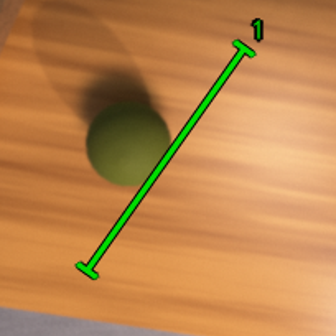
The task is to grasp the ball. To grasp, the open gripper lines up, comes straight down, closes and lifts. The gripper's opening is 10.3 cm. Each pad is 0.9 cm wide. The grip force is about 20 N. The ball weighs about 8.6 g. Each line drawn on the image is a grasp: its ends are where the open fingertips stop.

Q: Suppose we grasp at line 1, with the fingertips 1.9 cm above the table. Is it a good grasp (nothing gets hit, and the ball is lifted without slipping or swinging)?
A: No.
